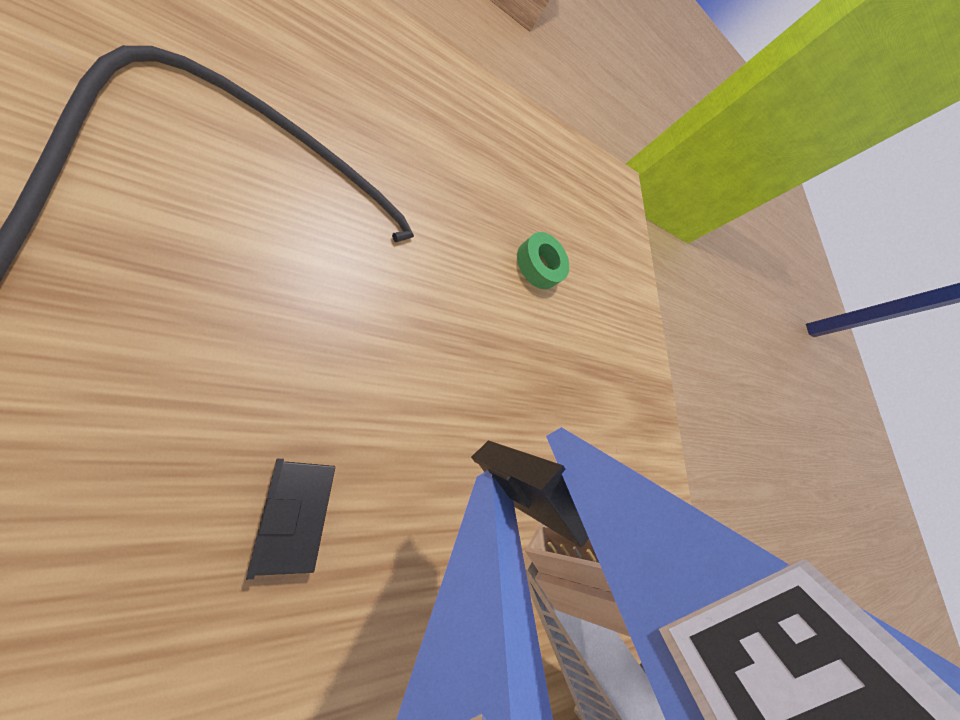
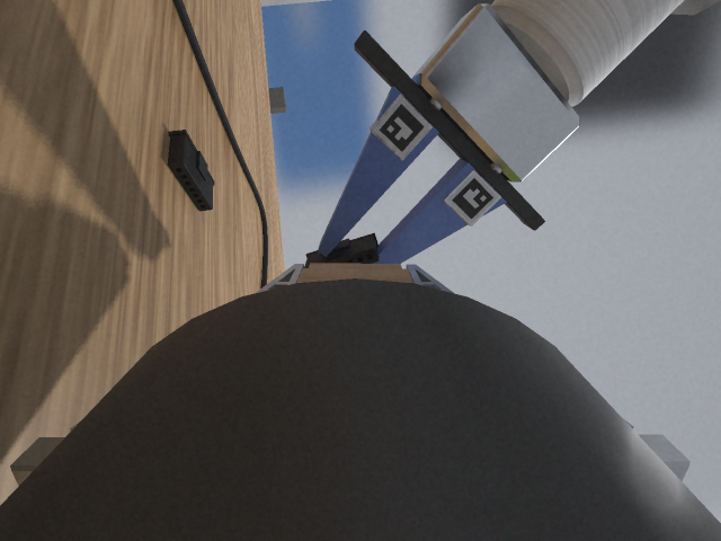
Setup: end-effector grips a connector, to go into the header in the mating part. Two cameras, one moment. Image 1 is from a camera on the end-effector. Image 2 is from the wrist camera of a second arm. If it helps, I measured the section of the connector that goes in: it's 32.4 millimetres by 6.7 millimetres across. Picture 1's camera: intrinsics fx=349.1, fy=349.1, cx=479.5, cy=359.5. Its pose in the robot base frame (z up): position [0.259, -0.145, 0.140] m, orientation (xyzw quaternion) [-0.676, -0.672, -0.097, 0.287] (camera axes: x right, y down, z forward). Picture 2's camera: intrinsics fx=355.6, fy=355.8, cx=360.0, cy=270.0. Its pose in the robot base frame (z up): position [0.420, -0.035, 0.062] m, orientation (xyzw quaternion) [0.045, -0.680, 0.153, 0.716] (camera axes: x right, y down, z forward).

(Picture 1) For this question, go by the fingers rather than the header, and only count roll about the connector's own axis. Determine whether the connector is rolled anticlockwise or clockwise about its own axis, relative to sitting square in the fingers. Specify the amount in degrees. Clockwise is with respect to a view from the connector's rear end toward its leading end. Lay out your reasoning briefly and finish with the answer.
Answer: Across its leading end, its midline runs from (538,521) to (554,502)
Square in the fingers, that would run from (535,518) to (557,505)
So it's rolled about 31° anticlockwise
Final answer: Anticlockwise, 31 degrees

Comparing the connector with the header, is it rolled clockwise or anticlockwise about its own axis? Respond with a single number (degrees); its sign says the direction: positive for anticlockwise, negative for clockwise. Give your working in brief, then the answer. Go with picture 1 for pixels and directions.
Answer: Across its leading end, its midline runs from (538,521) to (554,502)
Matched to the header, that would run from (540,522) to (551,501)
So it's rolled about 18° clockwise
Final answer: -18

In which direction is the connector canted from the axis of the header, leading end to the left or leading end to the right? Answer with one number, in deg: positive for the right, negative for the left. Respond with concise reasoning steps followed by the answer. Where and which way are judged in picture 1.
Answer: Leading end at (546,512)
10 mm back along its center line: (526,484)
If it were straight, that would be at (527,482)
The difference has a component of 1.6 px to the left
At about 3.92 px/mm, that's 1.6 / 3.92 = 0.4 mm
Its rear end leans asin(0.4 / 10) = 2° that way, so its leading end points to the right
Final answer: 2

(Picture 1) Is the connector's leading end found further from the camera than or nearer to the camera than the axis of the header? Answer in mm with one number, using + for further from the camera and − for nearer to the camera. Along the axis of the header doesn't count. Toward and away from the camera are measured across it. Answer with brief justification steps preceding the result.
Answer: Picture 1: leading end at (546,512), header at (585,546)
Picture 2: leading end at (341,265), header at (355,275)
Let g be the gap along the axis, d the offset away from picture 1's camera, and s the offset to the right in picture 1
s ≈ -3.8 mm
In picture 1 it looks 11.1 mm out along the axis: 0.73 g + 0.68 d + 0.02 s = 11.1
In picture 2 it looks 4.1 mm out along the axis: 0.37 g - 0.58 d - 0.72 s = 4.1
Solving: g = 11.0 mm, d = 4.7 mm
Final answer: 4.7

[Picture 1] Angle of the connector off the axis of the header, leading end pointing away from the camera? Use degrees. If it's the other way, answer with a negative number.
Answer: 2

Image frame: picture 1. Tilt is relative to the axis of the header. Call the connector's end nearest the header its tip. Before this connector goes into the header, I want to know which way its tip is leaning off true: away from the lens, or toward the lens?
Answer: Away from the lens

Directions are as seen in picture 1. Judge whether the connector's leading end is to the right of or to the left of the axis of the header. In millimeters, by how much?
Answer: Left, 3.8 mm

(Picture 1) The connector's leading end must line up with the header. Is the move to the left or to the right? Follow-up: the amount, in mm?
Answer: Right, 3.8 mm
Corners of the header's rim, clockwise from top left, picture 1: (541,526), (653,543), (645,573), (530,547)
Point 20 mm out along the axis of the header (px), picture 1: (547,486)
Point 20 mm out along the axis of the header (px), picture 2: (355,258)
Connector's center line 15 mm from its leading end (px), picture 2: (342,252)
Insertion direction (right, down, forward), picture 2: [0.01, 0.36, -0.93]
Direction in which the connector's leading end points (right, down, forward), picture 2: [0.01, 0.41, -0.91]
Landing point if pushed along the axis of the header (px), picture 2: (340,274)
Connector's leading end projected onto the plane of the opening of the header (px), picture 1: (565,542)

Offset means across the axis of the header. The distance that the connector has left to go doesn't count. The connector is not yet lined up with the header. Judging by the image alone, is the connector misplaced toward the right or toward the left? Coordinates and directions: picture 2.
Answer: Toward the left

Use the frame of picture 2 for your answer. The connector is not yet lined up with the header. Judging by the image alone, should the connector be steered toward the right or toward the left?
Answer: Toward the right
